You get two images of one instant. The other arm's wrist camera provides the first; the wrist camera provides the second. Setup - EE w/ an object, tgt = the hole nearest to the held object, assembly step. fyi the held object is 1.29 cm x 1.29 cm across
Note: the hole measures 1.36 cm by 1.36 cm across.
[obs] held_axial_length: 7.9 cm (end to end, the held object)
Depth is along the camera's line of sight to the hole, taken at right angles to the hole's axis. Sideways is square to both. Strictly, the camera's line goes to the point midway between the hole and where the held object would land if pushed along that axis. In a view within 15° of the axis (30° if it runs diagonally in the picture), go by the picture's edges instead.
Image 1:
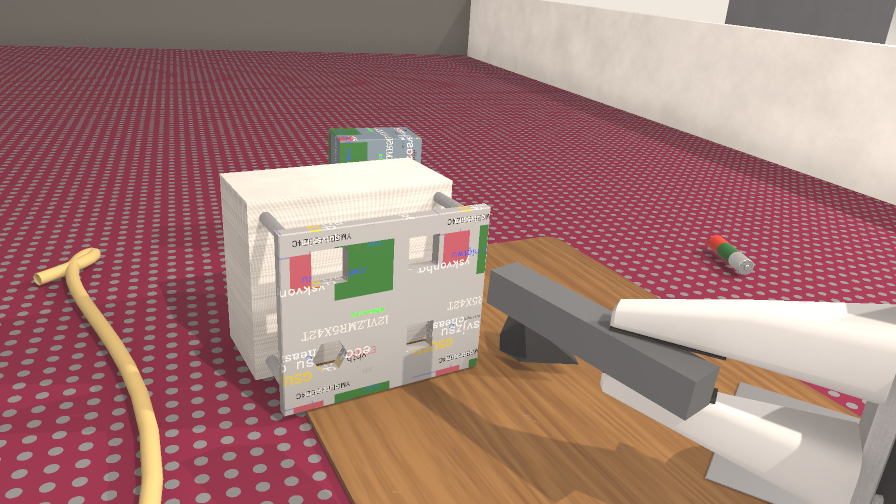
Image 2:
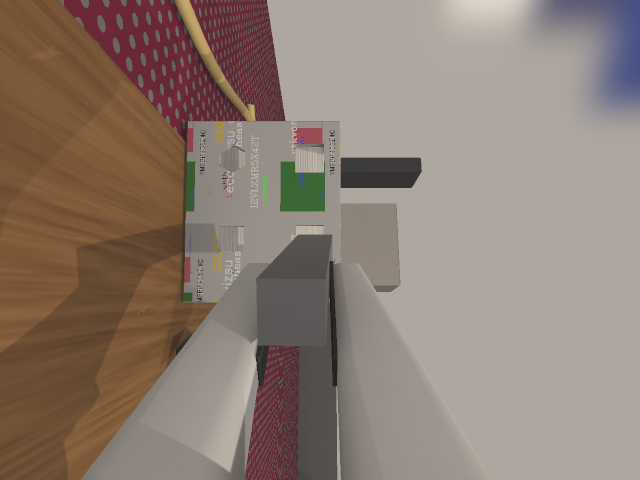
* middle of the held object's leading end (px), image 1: x=501, y=282
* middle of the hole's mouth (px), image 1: x=424, y=251
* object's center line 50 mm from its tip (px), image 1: x=616, y=345
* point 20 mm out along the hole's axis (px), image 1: x=449, y=270
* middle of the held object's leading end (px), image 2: x=315, y=251
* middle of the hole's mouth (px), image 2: x=309, y=238
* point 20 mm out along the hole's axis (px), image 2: x=308, y=235
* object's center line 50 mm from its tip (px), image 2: x=304, y=279
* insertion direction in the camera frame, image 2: [0.00, 0.07, 1.00]
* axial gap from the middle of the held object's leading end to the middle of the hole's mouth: 43 mm
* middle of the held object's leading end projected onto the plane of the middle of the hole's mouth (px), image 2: x=316, y=254
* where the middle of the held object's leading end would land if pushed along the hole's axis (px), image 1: x=441, y=241

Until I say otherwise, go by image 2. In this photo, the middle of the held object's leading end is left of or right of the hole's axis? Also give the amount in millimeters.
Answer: right, 3 mm

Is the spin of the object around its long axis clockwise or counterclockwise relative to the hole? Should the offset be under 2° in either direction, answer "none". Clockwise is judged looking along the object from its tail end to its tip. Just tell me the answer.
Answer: none

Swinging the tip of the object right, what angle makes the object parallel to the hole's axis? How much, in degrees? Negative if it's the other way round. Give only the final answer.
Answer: -3

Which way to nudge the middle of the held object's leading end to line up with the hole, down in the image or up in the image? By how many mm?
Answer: up, 8 mm

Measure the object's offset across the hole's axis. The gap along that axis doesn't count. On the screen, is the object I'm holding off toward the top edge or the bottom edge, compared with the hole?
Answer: bottom

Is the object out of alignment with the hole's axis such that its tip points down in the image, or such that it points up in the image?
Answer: up

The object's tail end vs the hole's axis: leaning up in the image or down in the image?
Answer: down

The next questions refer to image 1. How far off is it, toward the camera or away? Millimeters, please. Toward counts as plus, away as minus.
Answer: -4 mm

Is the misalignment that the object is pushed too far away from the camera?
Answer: Yes
